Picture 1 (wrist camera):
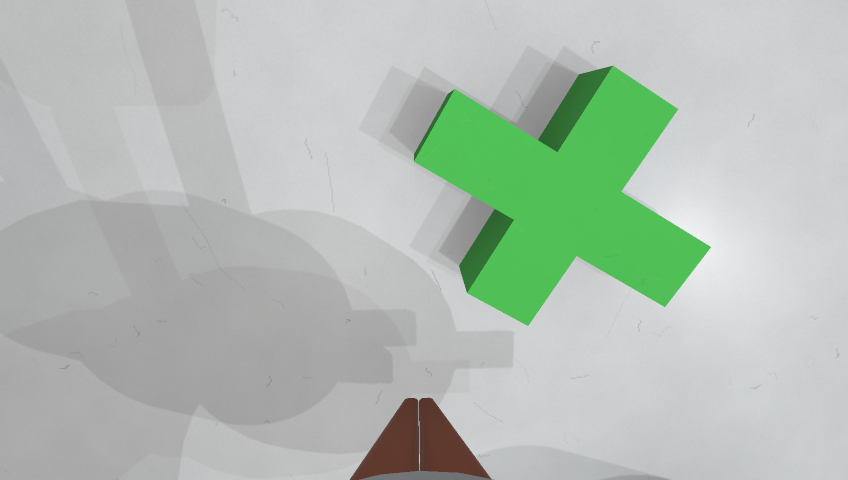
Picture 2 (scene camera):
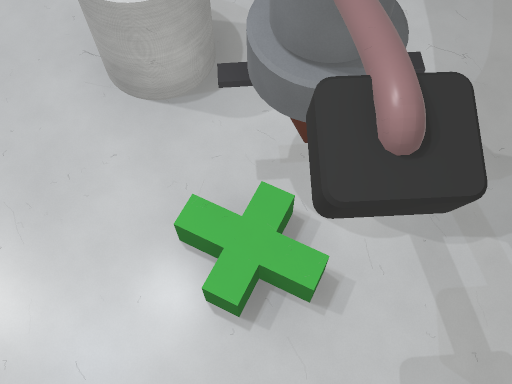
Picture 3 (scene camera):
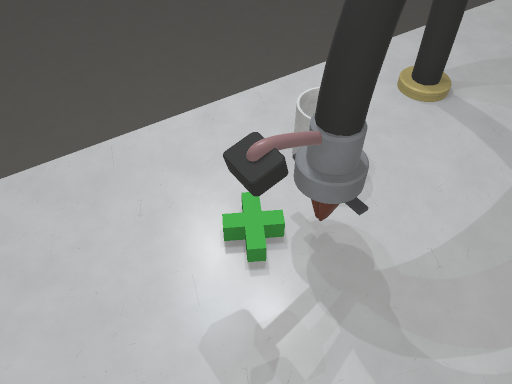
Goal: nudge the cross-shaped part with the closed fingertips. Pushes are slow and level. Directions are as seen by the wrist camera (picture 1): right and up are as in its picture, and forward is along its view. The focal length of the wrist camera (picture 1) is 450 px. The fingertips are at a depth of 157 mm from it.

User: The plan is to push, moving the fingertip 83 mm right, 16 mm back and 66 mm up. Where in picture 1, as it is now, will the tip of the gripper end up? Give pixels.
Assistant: (685, 221)

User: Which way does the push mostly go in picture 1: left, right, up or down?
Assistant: right

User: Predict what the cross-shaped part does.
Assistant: It slides, and turns counterclockwise by about 50° (seen from above).

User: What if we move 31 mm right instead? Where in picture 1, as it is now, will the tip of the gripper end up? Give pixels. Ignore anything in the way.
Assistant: (508, 413)
